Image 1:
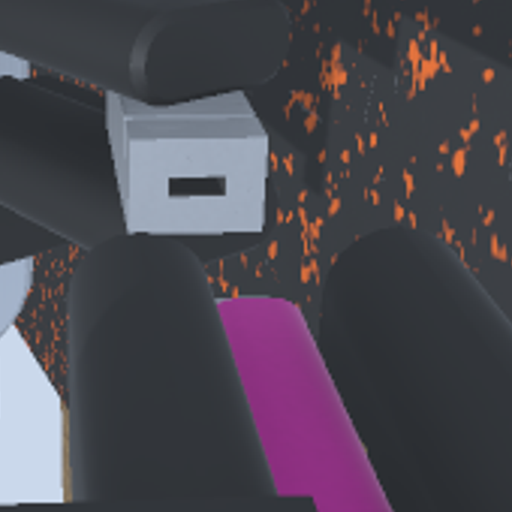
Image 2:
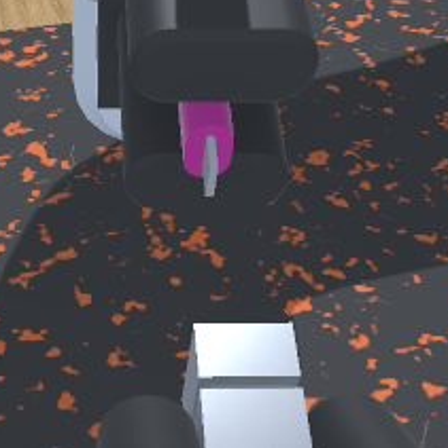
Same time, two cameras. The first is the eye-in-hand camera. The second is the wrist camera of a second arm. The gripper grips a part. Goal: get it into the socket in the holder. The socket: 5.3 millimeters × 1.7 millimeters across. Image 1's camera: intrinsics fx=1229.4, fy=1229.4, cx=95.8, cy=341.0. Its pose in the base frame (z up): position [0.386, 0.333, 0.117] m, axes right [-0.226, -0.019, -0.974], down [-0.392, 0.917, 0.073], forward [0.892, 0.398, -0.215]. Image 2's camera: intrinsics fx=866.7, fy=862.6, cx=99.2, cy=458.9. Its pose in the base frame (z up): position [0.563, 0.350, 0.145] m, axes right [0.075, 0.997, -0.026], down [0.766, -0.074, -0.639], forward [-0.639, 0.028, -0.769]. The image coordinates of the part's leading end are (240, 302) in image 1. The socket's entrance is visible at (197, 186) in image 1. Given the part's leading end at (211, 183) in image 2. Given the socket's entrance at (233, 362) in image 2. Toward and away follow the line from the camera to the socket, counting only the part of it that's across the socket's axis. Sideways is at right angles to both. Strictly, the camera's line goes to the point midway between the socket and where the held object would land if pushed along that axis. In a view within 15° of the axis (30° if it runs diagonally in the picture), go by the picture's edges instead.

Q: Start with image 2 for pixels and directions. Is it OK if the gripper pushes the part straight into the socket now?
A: Yes. It's lined up and straight, so push it straight in.
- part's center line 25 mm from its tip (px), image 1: (305, 481)
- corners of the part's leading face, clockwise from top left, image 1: (210, 297), (270, 296), (269, 308), (210, 309)
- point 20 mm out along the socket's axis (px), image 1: (227, 268)
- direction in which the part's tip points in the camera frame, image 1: [-0.05, -0.46, 0.89]
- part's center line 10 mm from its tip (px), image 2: (205, 127)
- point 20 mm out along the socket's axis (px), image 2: (217, 225)
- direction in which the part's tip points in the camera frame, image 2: [0.01, 0.87, -0.50]
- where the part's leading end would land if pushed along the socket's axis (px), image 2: (232, 362)
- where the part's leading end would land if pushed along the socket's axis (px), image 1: (197, 185)
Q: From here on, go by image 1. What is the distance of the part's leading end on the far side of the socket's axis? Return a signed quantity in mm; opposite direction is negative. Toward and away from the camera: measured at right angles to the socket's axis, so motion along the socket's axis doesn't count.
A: -0.2
